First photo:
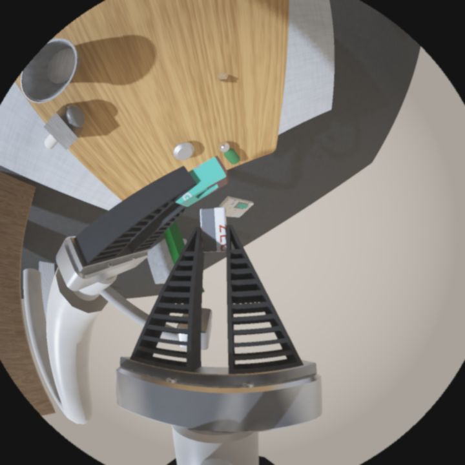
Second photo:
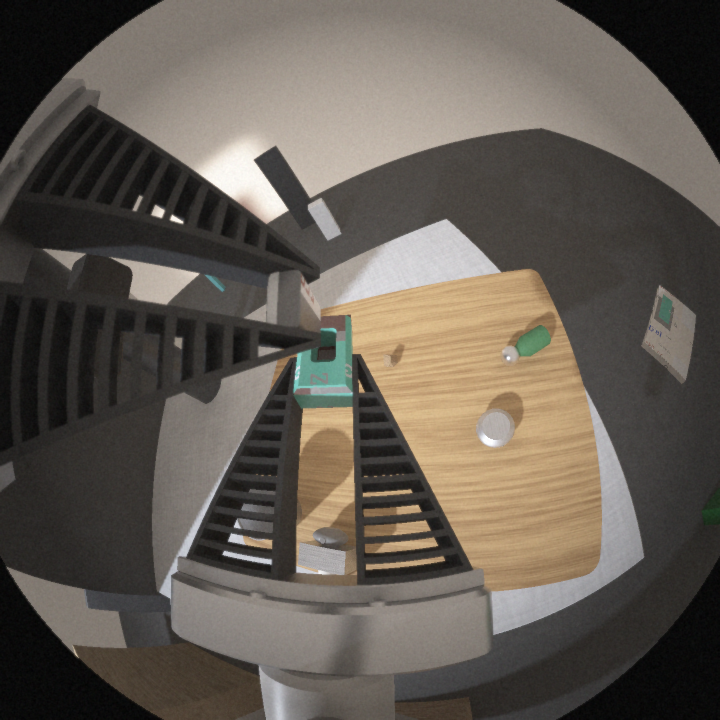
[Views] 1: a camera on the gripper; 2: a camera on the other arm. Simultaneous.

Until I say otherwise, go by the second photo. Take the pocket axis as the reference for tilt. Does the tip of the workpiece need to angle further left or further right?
Further left
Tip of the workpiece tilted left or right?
Right
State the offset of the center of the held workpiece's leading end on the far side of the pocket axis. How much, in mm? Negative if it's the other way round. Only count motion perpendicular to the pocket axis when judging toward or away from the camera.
-0.9
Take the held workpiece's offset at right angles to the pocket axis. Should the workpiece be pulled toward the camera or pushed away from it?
pushed
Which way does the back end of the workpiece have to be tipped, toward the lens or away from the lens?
Away from the lens
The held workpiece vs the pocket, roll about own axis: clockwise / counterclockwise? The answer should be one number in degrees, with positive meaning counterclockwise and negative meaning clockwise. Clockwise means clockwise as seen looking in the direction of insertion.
0
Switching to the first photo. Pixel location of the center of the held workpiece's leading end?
(213, 208)
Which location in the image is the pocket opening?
(206, 191)
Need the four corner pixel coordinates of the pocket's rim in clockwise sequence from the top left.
(194, 196), (216, 183), (218, 187), (198, 199)
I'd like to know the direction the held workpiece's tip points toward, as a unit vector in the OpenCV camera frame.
[-0.06, -1.00, -0.01]
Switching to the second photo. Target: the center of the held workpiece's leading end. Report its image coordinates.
(308, 326)
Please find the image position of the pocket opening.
(323, 344)
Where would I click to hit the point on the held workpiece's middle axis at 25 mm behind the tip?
(287, 303)
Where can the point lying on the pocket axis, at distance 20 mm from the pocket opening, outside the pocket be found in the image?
(315, 310)
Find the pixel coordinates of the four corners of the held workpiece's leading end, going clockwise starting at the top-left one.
(295, 306), (320, 304), (321, 348), (295, 349)
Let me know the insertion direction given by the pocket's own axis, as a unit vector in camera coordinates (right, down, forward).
[0.03, 0.56, 0.83]
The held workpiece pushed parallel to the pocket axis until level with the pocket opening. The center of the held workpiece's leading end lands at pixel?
(314, 348)
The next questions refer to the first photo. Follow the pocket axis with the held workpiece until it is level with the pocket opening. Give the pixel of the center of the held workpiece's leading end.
(203, 191)
